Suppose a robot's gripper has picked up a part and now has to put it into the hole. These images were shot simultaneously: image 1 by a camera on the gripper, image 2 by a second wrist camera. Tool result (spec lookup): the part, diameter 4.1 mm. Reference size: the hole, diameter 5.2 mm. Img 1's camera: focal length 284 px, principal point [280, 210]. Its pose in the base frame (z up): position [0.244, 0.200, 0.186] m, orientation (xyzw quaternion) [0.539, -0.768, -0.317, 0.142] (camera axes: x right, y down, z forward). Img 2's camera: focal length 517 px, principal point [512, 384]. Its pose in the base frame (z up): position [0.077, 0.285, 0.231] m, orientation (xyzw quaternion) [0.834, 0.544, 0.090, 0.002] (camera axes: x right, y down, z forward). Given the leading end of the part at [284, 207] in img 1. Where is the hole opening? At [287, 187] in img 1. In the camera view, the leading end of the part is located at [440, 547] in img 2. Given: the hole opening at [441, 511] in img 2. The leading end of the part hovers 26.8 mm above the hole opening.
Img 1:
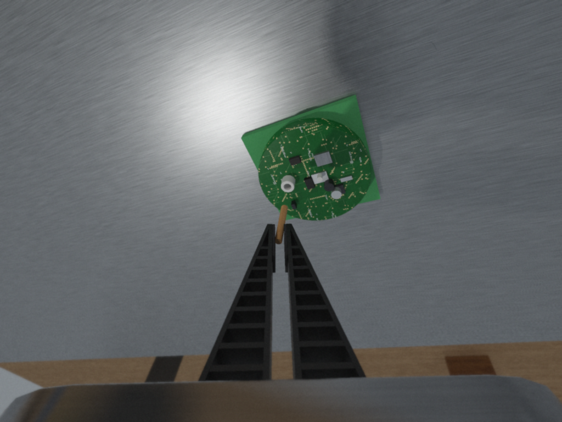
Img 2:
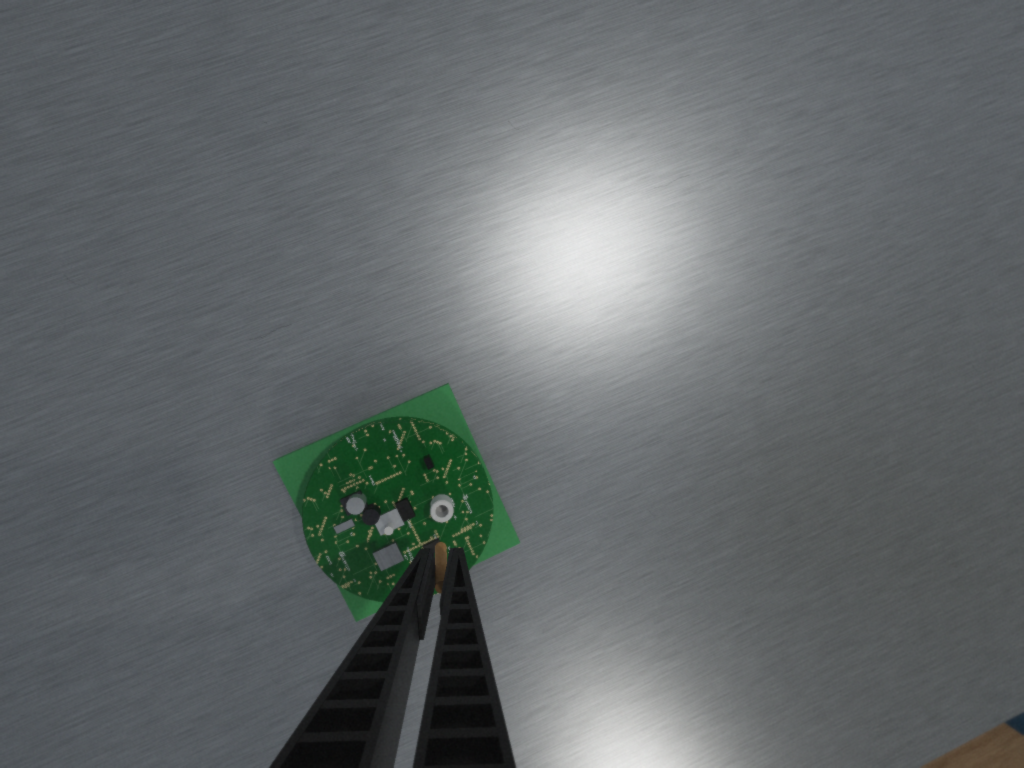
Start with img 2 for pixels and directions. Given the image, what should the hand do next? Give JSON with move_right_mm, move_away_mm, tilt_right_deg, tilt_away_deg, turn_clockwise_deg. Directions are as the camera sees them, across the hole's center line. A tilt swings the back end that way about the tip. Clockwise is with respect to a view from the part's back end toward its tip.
{"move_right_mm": 1.0, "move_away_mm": -3.6, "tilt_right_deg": 0, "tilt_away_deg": 0, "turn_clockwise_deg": 0}
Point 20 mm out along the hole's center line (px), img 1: [284, 205]
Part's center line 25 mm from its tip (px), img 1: [279, 236]
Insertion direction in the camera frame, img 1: [0.12, -0.64, 0.76]
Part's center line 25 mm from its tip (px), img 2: [441, 581]
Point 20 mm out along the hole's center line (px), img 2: [442, 530]
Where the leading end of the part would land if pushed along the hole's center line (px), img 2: [439, 520]
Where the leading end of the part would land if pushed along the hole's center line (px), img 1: [288, 182]
